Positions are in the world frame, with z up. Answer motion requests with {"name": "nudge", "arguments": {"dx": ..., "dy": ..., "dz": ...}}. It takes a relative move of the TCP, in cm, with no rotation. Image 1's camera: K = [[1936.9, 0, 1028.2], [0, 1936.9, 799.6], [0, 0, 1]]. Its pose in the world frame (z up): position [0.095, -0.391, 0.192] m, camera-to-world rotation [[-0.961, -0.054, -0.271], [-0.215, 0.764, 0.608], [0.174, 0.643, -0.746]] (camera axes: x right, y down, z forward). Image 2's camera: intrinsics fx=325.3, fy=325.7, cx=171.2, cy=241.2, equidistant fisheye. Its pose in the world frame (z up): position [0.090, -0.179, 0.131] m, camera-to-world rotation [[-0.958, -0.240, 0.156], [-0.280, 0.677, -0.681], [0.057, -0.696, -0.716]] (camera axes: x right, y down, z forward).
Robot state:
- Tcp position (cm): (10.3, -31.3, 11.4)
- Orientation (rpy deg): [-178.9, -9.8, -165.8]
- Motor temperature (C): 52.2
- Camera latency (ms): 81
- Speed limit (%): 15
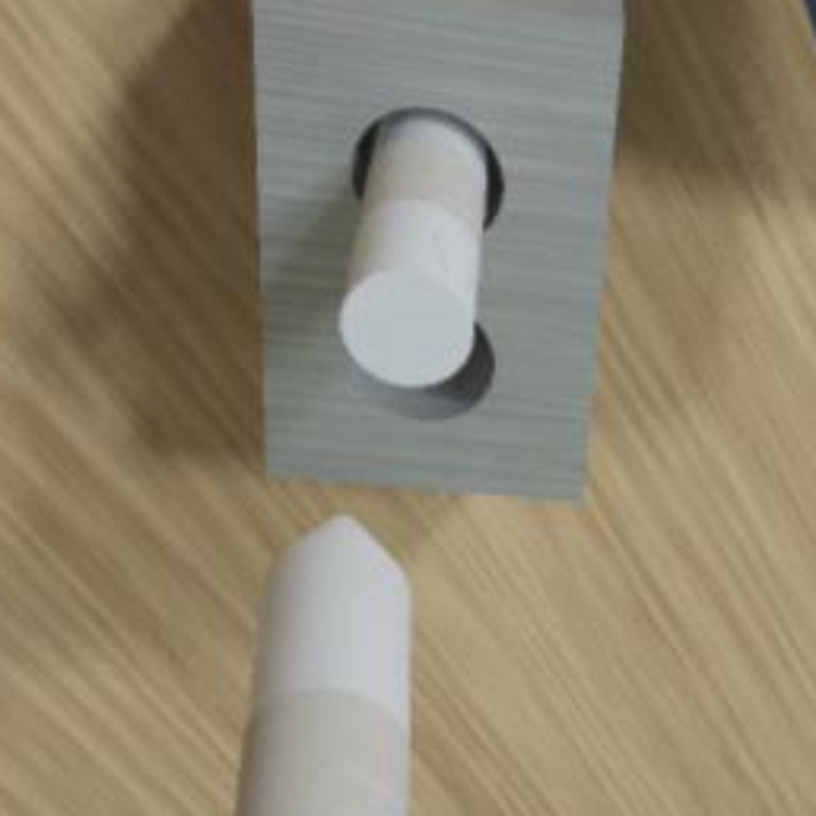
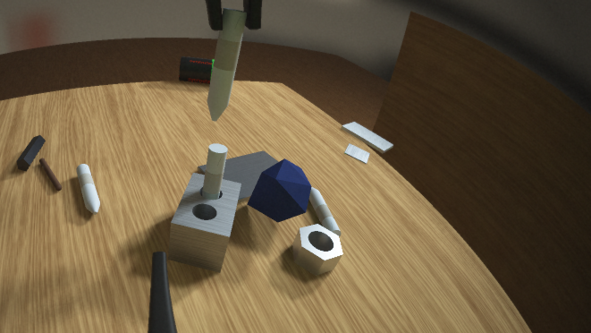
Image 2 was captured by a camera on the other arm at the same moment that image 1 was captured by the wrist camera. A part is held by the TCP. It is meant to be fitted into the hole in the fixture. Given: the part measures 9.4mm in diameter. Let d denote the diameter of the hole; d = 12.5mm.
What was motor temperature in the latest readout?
52.2 C
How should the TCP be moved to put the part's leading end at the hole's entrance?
{"name": "nudge", "arguments": {"dx": -0.3, "dy": 1.0, "dz": -4.5}}
